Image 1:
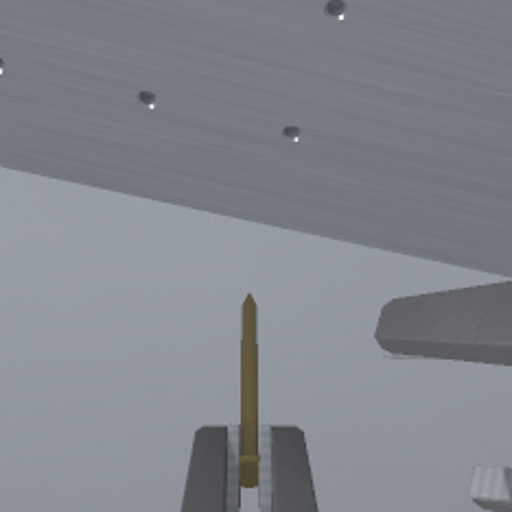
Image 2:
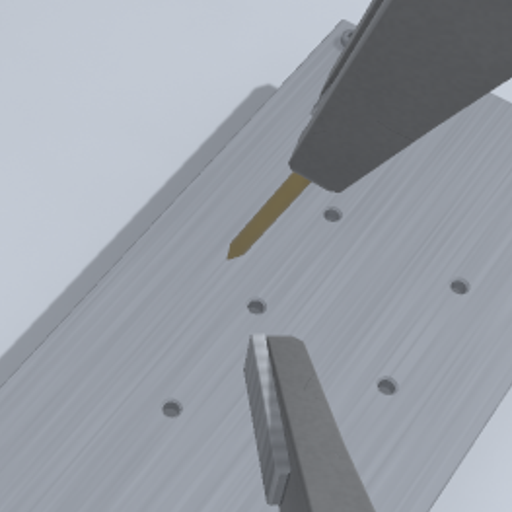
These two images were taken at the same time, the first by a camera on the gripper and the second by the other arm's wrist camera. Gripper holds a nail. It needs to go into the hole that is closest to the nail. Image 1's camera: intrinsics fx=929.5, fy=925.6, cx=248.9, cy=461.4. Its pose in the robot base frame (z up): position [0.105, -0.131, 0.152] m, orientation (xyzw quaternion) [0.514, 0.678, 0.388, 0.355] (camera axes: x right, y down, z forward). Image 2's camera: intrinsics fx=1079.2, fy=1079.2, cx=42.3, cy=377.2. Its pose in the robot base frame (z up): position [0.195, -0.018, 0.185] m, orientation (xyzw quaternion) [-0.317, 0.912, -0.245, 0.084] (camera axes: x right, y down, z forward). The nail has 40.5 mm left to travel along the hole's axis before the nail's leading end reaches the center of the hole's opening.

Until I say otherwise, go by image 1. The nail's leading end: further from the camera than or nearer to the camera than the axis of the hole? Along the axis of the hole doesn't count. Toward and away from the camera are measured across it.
Nearer
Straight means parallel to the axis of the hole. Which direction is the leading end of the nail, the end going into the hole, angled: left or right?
left
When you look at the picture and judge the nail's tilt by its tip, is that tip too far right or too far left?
The tip is too far left.
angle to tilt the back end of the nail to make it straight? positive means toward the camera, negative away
-16°
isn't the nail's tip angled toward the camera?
no
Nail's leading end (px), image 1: (249, 293)
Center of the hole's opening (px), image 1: (292, 133)
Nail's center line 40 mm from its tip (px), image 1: (249, 465)
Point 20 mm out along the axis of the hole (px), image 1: (285, 213)
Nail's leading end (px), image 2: (228, 258)
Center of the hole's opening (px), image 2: (171, 408)
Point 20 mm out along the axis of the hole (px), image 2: (184, 349)
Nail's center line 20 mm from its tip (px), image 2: (285, 195)
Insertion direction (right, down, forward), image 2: [0.00, 0.50, 0.87]
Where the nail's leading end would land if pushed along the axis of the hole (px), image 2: (194, 391)
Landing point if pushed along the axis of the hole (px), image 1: (266, 122)
